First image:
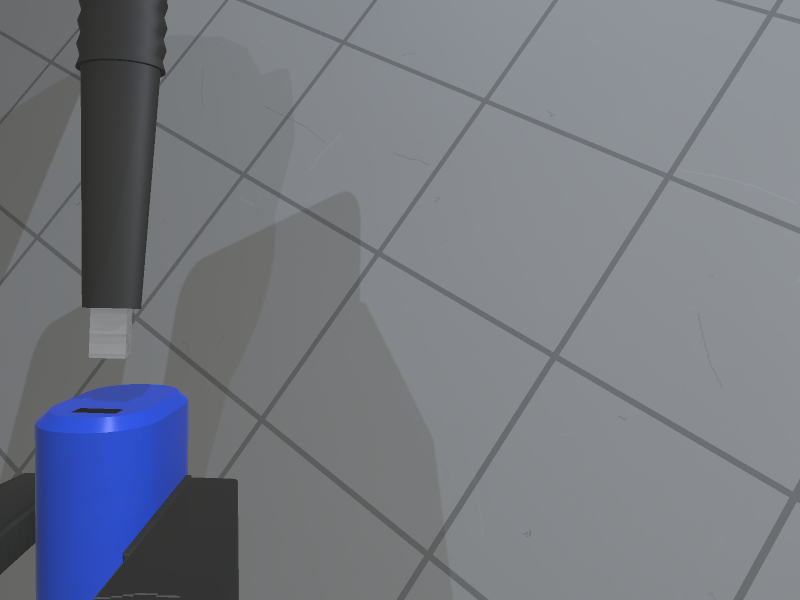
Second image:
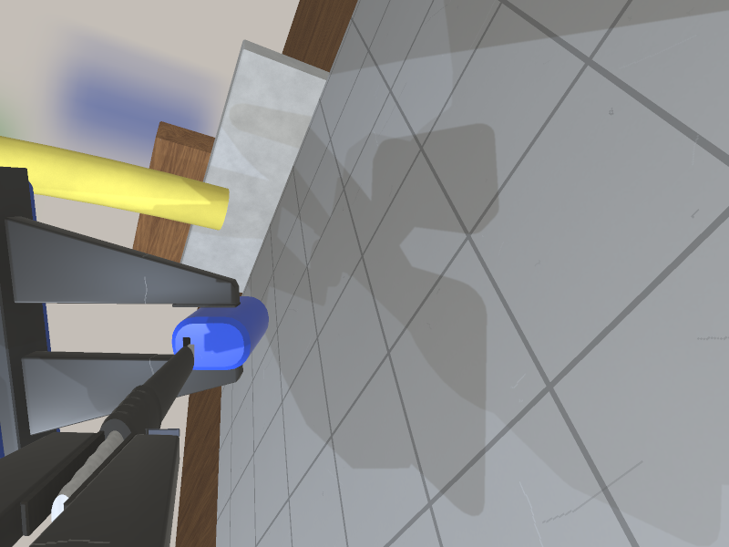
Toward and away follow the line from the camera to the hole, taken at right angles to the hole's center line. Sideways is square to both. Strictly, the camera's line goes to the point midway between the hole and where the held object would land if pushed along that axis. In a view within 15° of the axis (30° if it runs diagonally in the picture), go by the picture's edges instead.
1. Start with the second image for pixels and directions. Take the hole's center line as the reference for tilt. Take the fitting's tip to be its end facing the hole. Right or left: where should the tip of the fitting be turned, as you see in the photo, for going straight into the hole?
right

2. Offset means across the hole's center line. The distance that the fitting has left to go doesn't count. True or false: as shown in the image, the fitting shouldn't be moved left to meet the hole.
False

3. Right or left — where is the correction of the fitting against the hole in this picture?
Left

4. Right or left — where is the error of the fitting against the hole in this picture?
Right
